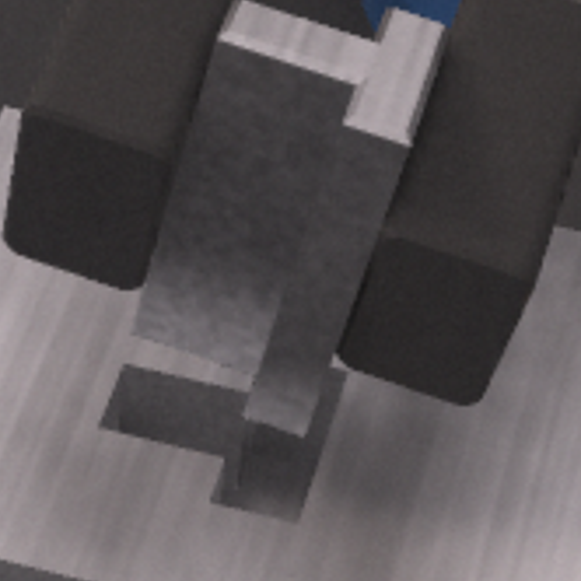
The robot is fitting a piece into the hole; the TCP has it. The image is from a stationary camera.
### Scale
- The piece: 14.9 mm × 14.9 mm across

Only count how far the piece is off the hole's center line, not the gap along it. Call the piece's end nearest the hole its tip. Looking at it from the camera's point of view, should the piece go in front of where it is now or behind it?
front

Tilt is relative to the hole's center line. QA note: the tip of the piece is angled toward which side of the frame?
Left

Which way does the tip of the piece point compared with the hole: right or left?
Left

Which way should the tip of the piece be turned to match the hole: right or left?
Right

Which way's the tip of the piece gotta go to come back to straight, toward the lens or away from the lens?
Away

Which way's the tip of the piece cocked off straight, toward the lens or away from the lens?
Toward
